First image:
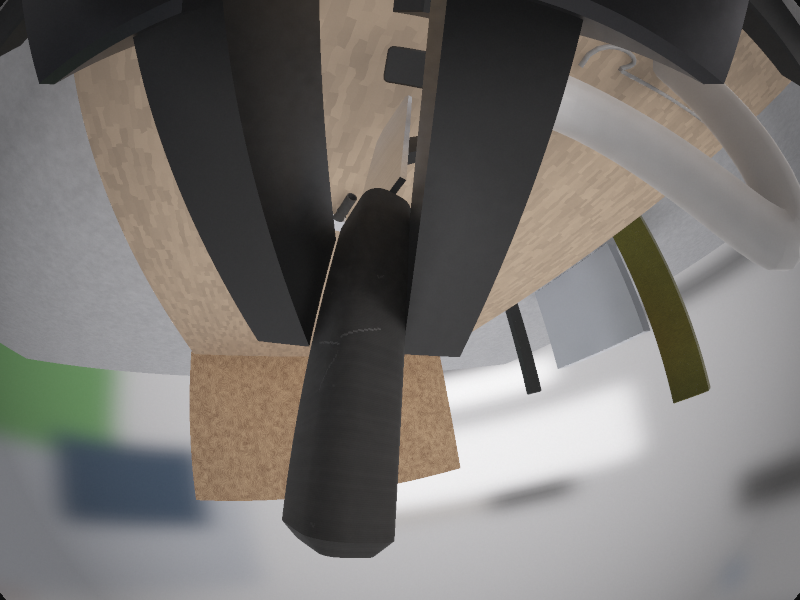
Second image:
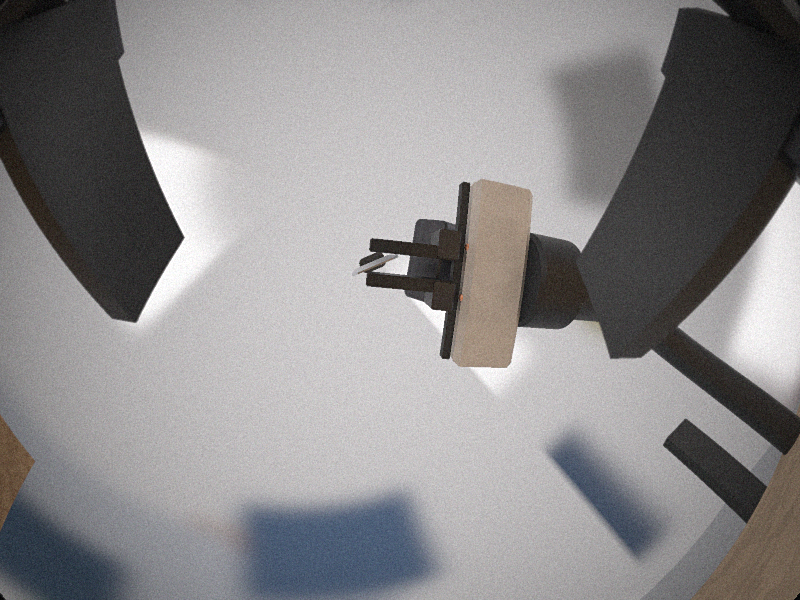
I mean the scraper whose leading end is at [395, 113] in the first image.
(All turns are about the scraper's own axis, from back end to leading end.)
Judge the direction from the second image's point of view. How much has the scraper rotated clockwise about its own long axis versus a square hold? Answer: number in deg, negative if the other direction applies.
-29
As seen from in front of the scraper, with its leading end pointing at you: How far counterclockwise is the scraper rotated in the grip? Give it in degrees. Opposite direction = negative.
29
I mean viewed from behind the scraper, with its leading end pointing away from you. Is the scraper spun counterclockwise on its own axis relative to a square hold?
No
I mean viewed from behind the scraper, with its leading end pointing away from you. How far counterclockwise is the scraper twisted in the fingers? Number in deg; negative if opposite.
-29
